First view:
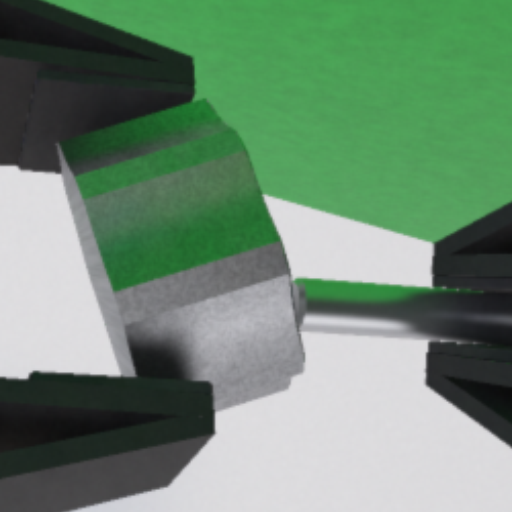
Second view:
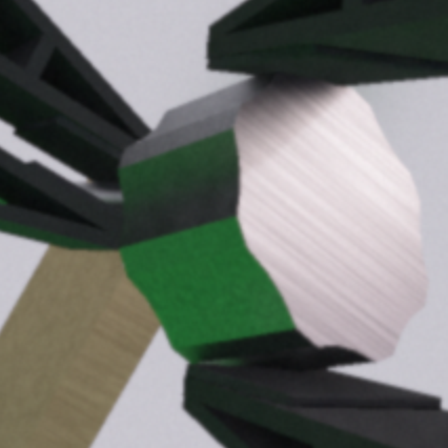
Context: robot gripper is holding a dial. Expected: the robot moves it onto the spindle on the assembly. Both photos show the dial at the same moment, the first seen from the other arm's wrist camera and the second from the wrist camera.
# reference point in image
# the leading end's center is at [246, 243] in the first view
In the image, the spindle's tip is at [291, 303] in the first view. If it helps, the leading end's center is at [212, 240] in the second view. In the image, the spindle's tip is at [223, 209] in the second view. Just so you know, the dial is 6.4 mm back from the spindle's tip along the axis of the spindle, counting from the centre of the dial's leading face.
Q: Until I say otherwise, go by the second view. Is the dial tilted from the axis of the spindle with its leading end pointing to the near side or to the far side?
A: near side

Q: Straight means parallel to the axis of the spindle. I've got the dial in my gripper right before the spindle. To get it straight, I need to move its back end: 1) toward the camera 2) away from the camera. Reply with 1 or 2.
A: 1

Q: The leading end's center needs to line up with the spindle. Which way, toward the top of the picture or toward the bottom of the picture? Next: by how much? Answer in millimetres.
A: 3.6 mm up

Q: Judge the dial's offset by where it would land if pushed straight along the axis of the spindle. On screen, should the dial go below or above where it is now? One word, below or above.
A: above

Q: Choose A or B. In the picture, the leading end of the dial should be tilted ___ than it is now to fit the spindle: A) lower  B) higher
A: B

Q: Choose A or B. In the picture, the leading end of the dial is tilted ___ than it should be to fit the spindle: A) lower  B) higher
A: A

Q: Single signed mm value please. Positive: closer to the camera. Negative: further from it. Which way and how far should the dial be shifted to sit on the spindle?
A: -5.8

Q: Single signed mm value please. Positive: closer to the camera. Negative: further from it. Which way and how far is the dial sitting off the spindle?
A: 5.8
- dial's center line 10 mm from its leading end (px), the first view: [152, 272]
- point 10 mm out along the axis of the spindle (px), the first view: [198, 297]
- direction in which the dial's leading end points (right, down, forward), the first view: [0.95, -0.29, 0.05]
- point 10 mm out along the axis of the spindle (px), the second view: [280, 213]
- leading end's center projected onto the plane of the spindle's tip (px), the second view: [178, 236]
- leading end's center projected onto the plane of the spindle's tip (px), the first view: [307, 248]

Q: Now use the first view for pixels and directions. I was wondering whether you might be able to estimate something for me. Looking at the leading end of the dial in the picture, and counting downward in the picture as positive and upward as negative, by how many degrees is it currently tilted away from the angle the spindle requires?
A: -21°

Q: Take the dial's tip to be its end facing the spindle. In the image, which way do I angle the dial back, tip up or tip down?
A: Tip down

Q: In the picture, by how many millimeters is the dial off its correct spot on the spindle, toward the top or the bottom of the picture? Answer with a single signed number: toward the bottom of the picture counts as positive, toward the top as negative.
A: -5.8 mm

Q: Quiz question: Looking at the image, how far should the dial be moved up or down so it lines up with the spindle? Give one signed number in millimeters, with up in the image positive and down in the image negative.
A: -5.8 mm

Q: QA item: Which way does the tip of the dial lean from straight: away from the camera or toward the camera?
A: The tip leans 5° toward the camera.

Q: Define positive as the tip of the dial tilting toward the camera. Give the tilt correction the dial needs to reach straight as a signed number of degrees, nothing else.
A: -5
